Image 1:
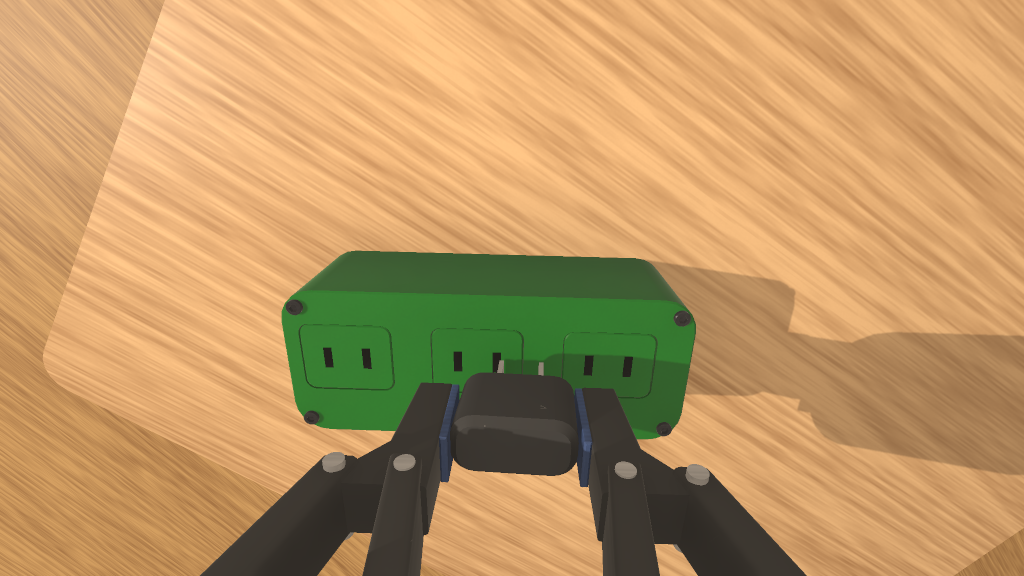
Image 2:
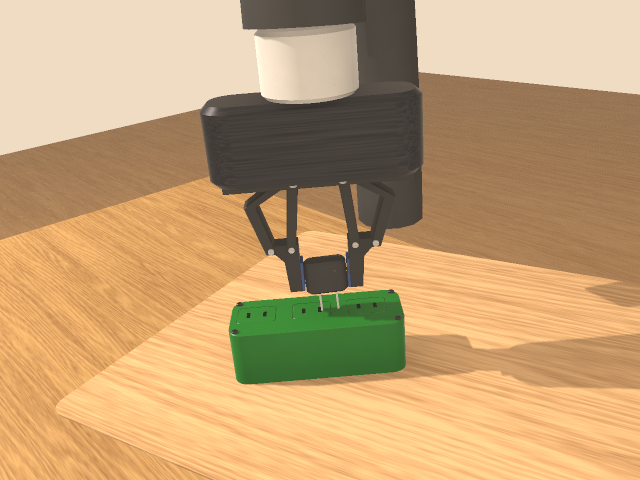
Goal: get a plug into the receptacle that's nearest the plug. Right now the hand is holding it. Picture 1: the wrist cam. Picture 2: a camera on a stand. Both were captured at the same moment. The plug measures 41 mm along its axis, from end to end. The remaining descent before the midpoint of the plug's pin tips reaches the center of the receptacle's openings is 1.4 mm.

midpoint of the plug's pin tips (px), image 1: (521, 369)
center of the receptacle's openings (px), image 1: (477, 362)
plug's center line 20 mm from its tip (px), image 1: (517, 403)
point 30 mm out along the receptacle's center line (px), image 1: (466, 418)
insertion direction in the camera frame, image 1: [0.03, -0.36, 0.93]
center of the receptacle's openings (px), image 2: (311, 310)
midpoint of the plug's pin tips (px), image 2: (330, 307)
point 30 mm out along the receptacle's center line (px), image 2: (308, 275)
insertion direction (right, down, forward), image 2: [0.08, 0.91, 0.40]
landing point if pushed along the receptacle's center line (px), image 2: (330, 309)
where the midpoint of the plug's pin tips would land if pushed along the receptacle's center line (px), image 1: (521, 367)
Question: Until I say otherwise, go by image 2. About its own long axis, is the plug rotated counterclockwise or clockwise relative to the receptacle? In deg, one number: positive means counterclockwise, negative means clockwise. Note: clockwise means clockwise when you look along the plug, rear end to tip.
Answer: 0
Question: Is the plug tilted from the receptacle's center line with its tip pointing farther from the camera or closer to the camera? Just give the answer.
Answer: closer
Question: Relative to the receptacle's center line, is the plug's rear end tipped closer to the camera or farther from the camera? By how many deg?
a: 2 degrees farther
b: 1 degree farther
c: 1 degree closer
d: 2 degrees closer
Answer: a
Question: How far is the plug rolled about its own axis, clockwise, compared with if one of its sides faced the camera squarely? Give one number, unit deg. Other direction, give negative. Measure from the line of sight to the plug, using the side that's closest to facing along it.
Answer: 1
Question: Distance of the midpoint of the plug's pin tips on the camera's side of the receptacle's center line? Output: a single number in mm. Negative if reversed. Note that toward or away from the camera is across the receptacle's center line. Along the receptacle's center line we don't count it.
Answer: 1.6
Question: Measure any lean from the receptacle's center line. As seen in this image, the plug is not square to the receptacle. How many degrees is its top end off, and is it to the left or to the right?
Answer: 2 degrees, to the left
